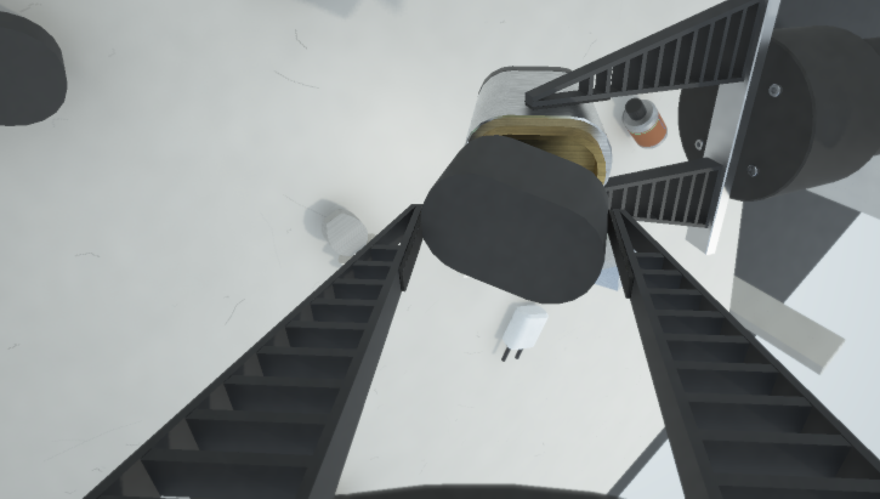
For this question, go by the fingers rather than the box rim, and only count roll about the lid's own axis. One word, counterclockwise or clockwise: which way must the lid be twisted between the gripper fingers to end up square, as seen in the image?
counterclockwise
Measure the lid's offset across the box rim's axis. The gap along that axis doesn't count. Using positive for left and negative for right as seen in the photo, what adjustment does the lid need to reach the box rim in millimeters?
-3.3 mm
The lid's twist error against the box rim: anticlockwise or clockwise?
The twist error is clockwise.
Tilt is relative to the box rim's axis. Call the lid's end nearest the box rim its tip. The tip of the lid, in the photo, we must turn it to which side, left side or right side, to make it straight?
left
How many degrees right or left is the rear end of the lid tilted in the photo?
11° left.
